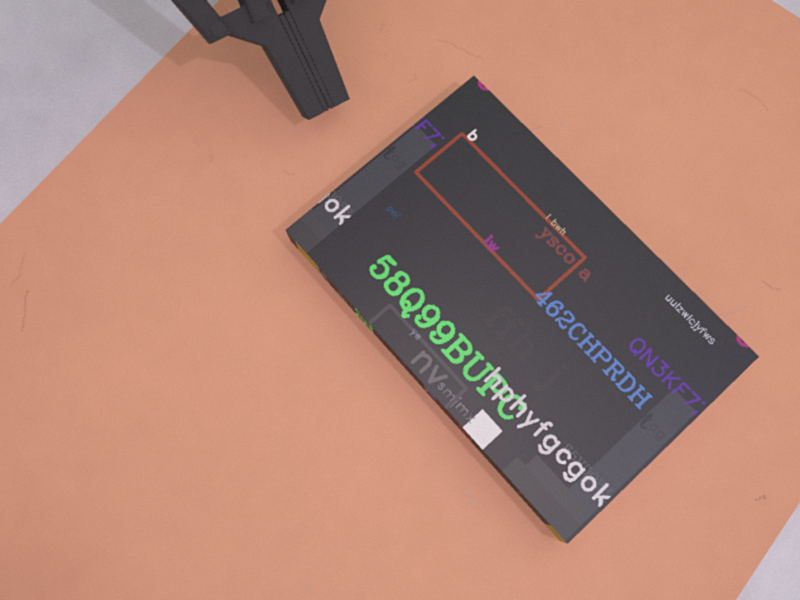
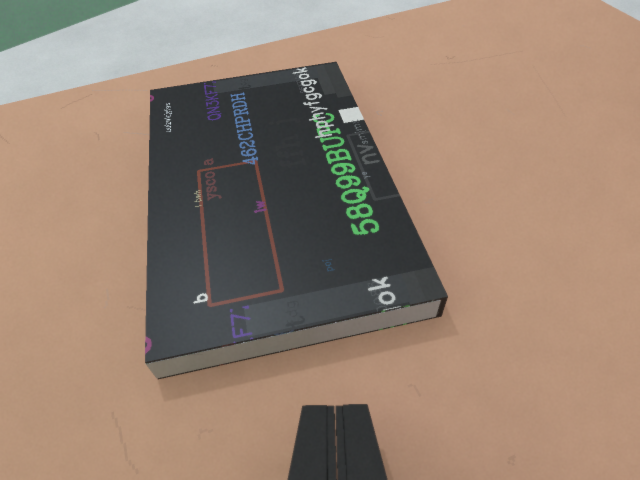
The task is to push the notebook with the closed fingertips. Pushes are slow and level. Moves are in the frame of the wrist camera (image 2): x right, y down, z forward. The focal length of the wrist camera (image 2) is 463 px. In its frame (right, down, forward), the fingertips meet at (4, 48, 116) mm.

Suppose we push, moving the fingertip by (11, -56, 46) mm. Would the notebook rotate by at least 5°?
Yes.
